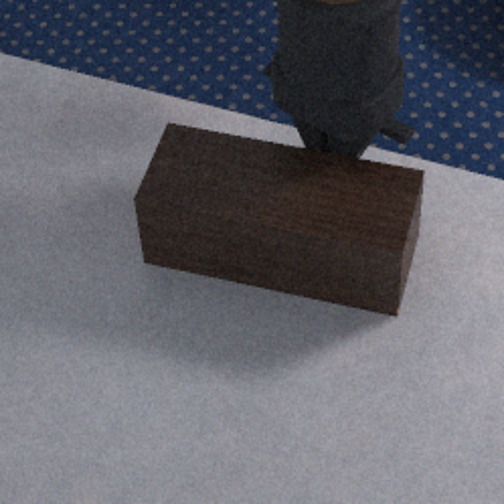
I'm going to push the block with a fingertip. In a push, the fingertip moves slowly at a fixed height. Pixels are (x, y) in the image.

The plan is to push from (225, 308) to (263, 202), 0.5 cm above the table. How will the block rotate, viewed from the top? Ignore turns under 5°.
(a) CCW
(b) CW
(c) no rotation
b
